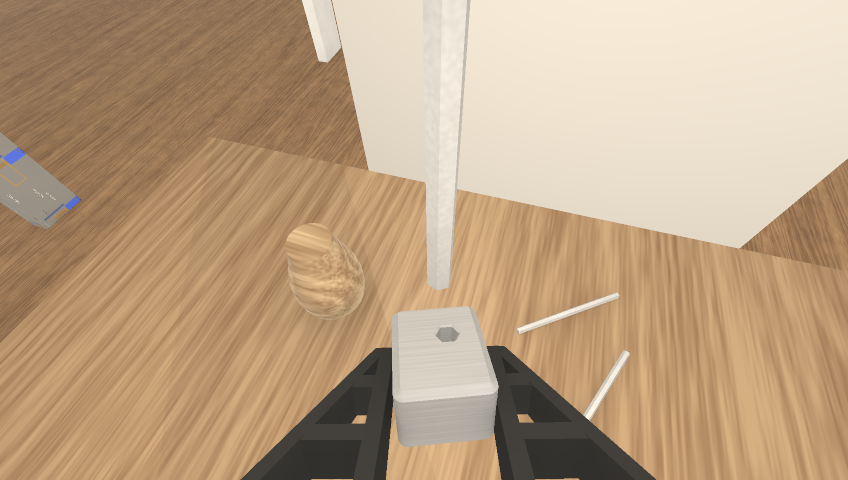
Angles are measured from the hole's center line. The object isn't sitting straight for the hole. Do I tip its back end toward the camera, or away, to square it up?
Away
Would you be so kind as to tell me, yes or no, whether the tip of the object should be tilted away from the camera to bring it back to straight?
No
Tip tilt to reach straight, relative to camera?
20° toward the camera.
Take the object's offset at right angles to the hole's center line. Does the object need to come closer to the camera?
No.
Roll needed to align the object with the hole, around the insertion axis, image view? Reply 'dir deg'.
cw 11
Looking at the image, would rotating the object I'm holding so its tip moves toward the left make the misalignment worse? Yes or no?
Yes
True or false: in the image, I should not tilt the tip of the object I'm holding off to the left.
True
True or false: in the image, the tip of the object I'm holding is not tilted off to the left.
False
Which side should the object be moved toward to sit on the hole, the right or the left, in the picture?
right
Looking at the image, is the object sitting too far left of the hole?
Yes
